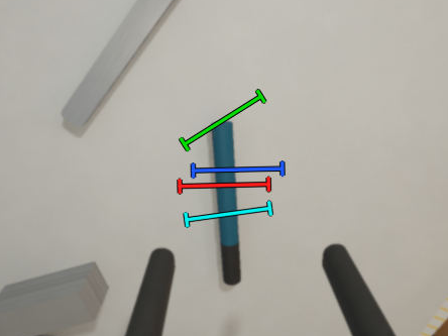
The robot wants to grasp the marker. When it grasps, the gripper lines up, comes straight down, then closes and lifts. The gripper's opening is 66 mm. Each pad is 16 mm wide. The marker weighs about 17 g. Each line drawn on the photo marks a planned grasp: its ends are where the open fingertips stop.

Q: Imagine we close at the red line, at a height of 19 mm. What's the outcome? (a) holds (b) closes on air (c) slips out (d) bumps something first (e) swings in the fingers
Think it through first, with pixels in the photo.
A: Open fingertips: (179, 186) and (268, 184)
Way in: clear.
Between the pads: nothing. They close 3 mm short of it.
Answer: b
